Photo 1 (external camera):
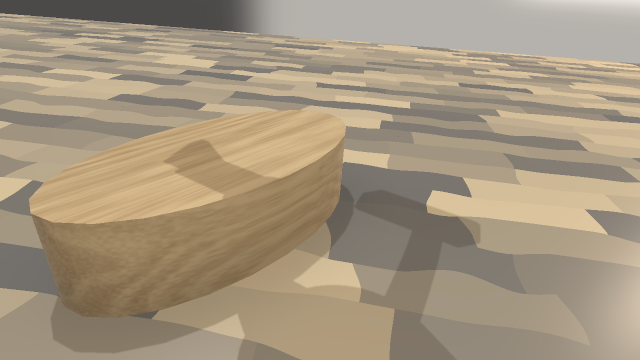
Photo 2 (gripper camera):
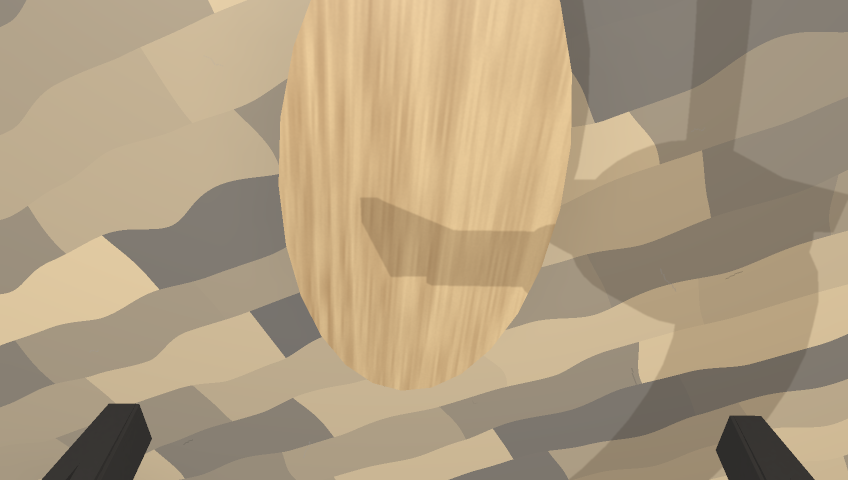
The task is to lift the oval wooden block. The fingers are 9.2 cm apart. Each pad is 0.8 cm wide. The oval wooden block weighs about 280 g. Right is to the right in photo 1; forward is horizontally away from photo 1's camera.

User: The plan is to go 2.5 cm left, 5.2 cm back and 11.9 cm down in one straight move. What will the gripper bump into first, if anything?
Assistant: The oval wooden block
